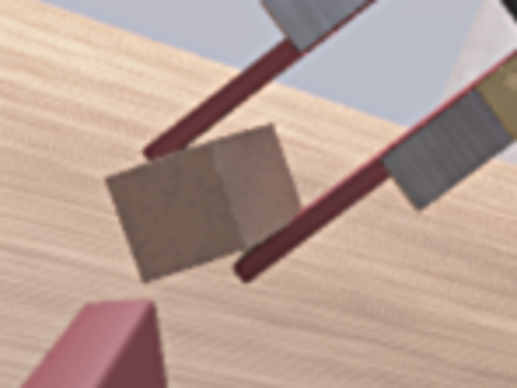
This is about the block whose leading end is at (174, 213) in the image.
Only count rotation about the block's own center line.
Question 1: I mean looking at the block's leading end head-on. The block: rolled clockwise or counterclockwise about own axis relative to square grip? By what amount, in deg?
Clockwise, 18 degrees

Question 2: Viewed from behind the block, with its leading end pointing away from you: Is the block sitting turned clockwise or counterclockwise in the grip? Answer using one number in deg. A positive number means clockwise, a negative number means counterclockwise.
-18

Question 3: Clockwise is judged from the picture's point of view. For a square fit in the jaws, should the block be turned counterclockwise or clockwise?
Counterclockwise

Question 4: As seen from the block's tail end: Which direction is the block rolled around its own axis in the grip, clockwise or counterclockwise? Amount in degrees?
Counterclockwise, 18 degrees
